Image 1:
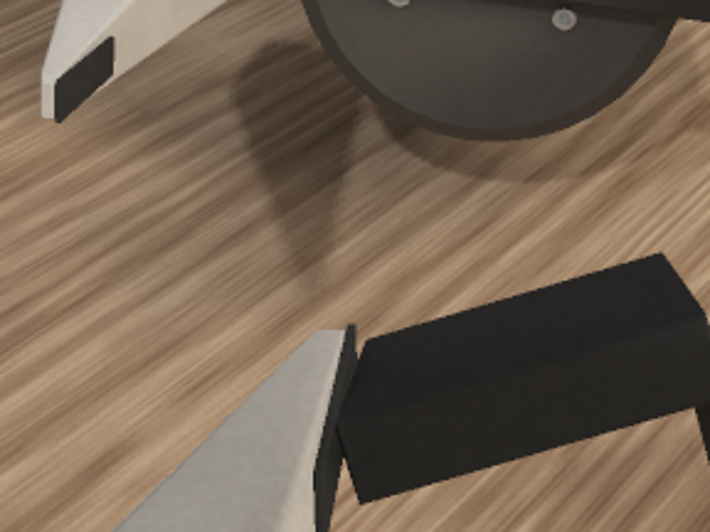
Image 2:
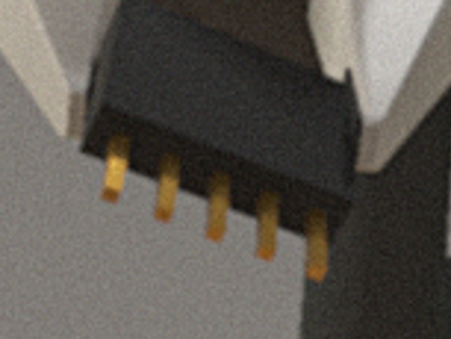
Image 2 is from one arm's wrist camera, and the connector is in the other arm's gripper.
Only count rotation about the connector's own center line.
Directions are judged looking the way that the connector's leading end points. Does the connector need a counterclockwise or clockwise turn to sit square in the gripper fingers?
clockwise
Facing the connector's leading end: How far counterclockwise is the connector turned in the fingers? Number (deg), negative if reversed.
-17.7
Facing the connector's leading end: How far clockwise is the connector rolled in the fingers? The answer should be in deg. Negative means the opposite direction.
+17.7
